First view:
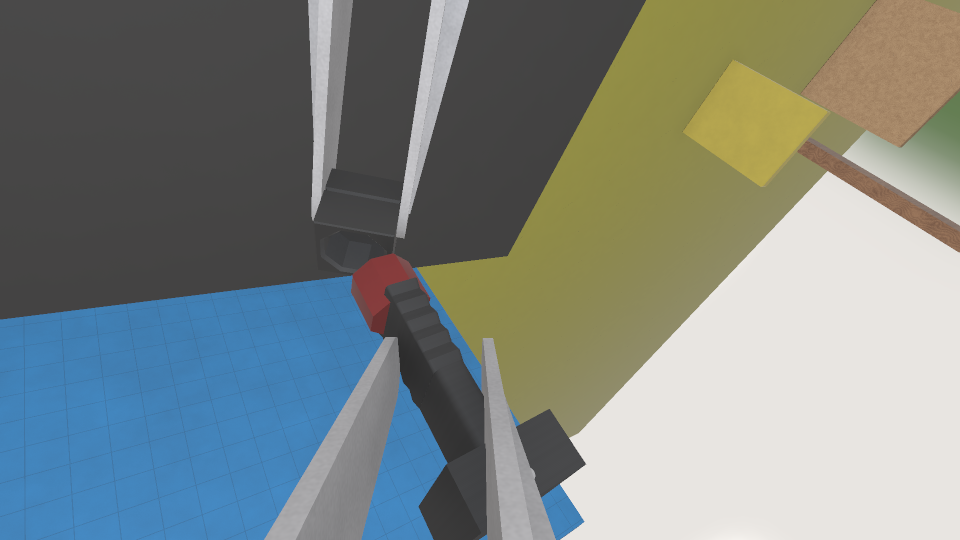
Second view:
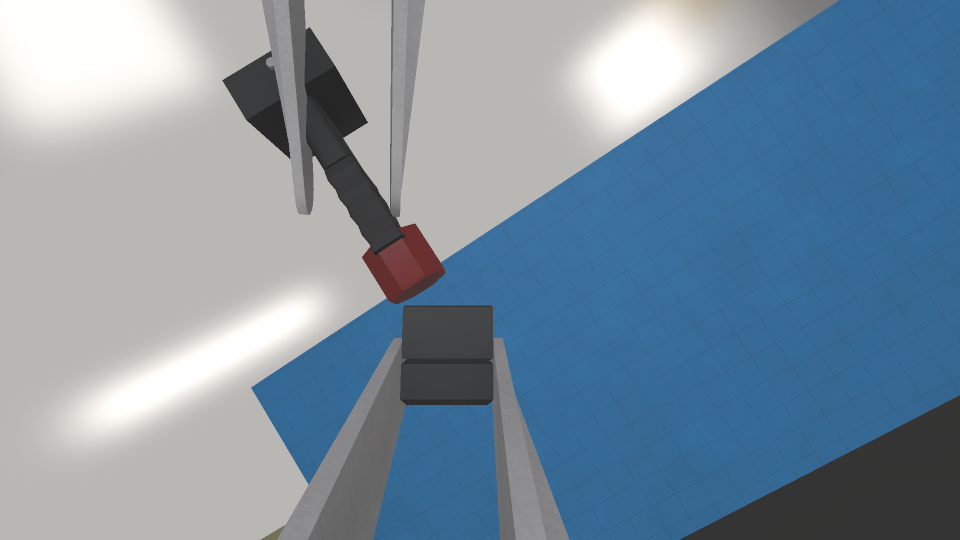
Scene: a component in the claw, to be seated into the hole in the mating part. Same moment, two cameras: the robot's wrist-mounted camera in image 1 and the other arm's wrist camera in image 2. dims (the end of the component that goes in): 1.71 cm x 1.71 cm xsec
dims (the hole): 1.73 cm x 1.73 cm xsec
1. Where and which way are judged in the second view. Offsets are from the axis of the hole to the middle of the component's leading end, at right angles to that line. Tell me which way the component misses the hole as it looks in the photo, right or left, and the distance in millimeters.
Left, 8.5 millimeters

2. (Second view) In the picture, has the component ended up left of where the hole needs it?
Yes

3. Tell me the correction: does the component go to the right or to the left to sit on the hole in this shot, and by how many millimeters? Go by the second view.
To the right, 8.5 millimeters

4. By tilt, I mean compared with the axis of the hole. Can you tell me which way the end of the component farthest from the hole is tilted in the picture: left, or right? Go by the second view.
Left

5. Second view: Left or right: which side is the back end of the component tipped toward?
Left
